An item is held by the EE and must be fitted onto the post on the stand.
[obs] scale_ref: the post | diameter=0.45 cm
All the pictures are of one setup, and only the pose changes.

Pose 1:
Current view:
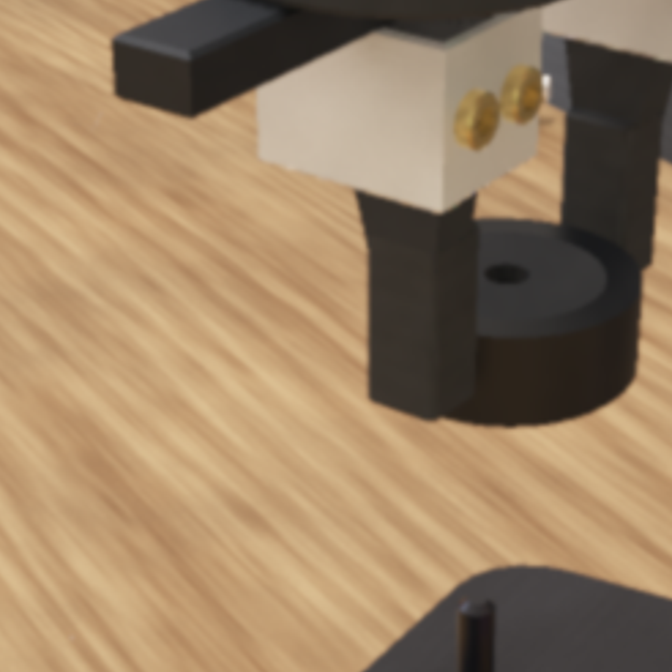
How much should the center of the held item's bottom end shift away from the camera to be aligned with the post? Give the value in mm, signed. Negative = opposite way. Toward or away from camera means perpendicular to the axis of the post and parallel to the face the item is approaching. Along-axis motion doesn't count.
-3.4
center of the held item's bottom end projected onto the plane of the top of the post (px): x=499, y=585

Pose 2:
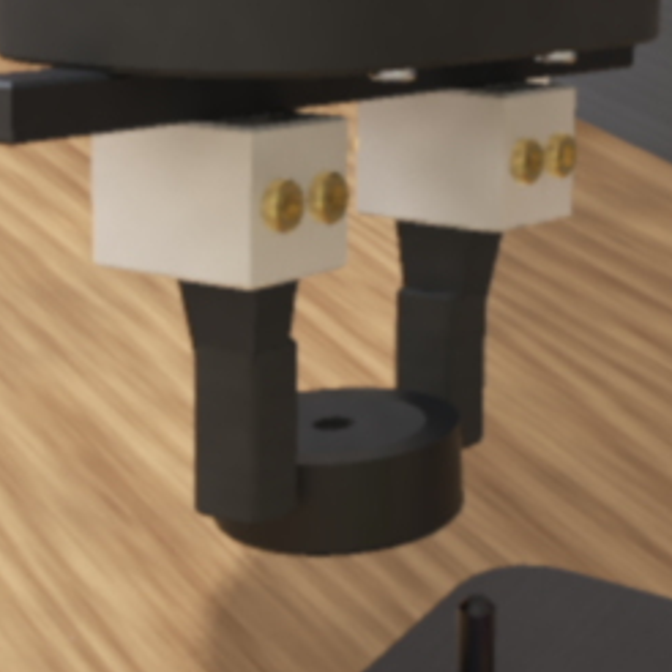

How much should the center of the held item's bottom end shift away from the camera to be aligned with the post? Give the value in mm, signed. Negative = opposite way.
-11.6
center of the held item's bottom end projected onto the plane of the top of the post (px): x=339, y=551

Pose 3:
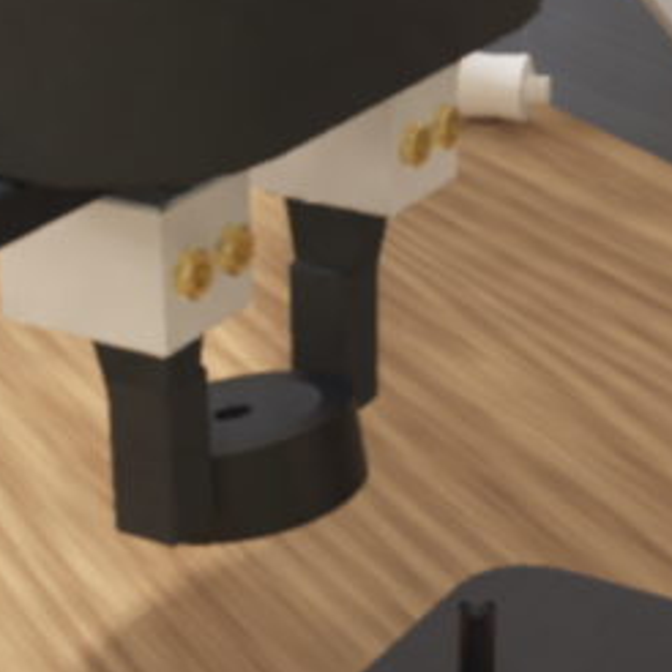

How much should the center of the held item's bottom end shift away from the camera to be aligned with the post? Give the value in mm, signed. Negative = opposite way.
-20.5
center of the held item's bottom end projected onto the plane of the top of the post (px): x=251, y=520

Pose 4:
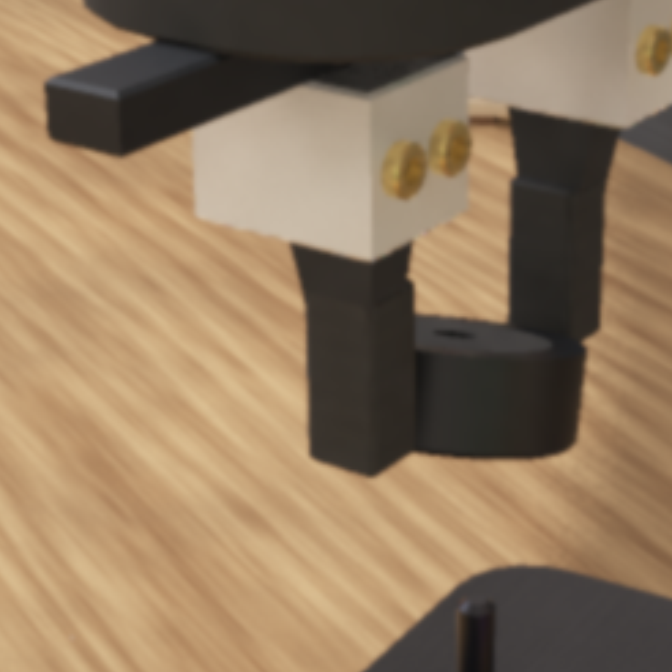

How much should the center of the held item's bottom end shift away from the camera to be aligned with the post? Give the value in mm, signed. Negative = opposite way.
-2.6
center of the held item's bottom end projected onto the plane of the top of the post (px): x=444, y=587
